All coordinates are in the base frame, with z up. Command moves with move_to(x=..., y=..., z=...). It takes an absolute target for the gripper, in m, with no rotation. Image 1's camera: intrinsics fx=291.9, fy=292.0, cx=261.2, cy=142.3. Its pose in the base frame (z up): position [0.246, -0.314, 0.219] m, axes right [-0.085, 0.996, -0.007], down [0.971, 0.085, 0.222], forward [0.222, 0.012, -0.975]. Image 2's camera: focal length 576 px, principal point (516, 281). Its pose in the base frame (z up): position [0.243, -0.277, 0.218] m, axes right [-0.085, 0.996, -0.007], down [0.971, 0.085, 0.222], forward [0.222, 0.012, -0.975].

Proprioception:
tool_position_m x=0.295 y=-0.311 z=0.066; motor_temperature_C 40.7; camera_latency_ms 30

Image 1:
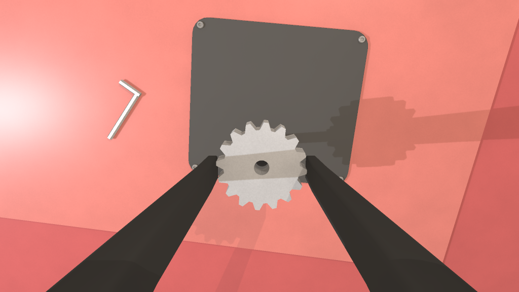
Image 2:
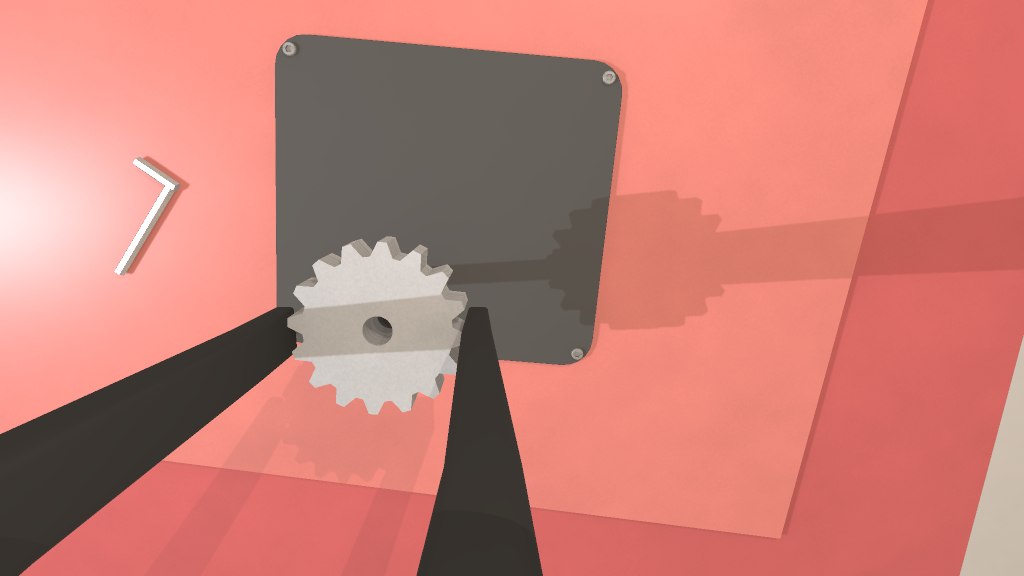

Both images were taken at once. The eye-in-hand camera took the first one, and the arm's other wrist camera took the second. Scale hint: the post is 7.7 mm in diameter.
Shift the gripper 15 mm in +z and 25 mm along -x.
move_to(x=0.270, y=-0.311, z=0.081)

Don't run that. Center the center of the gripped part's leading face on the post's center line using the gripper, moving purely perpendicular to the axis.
move_to(x=0.295, y=-0.311, z=0.066)
